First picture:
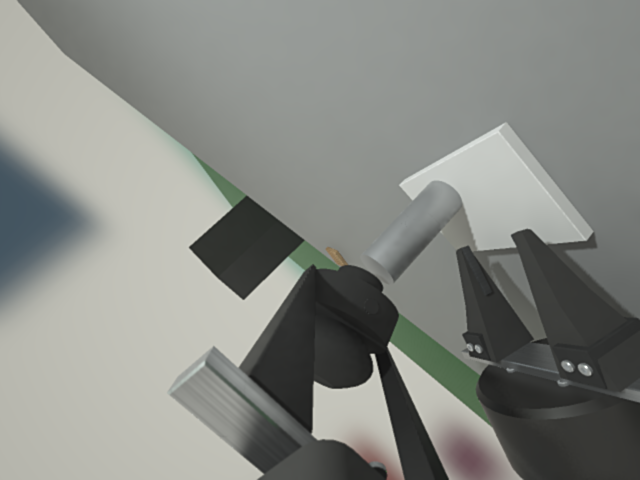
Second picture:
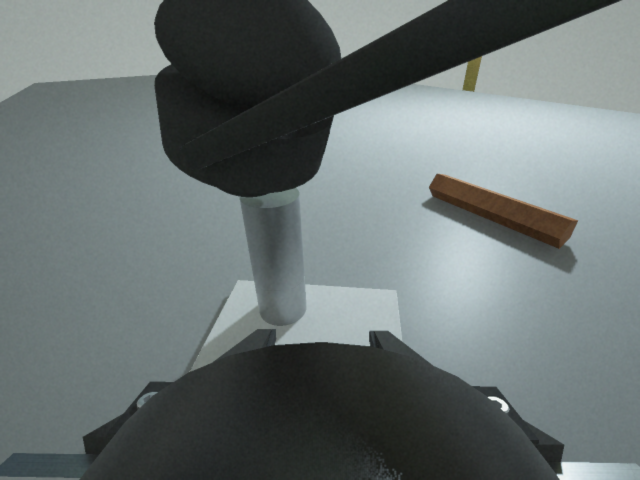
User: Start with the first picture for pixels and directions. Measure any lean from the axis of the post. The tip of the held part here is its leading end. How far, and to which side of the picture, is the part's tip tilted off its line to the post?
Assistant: 15° to the left
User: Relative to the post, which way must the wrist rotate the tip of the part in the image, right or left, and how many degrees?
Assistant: Right, 15 degrees
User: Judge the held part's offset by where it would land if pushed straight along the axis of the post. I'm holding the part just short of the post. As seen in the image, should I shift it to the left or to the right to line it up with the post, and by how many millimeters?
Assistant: To the right, 3.0 mm
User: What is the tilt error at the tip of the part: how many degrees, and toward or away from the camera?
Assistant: 13° away from the camera
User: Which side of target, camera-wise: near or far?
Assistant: Far.
